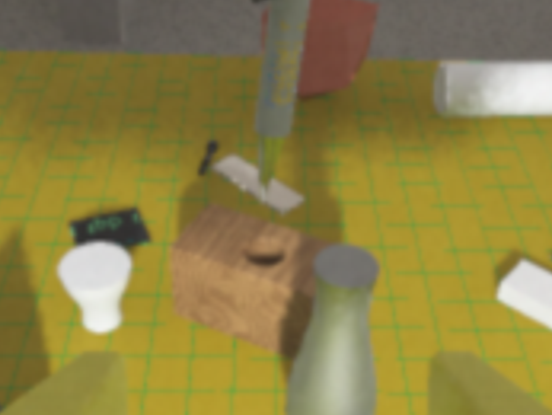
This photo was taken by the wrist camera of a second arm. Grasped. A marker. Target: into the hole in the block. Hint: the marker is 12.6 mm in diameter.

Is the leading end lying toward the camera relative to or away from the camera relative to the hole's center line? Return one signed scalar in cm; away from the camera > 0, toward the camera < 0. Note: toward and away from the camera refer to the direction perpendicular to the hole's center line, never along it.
0.83

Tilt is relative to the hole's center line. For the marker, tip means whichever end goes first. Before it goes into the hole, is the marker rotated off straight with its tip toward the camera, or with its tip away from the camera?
It's rotated with its tip toward the camera.

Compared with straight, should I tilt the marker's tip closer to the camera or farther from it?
Farther from the camera.

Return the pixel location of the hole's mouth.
(265, 251)

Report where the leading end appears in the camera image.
(262, 201)

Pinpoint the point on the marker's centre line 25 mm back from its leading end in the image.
(270, 141)

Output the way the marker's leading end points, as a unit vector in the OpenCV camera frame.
[-0.13, 0.84, 0.53]

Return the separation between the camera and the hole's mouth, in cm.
30.2 cm

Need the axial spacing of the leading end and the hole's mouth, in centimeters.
1.72 cm

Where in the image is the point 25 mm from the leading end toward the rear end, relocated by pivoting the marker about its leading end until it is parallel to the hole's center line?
(263, 145)

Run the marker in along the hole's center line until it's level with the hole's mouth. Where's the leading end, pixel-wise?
(261, 237)
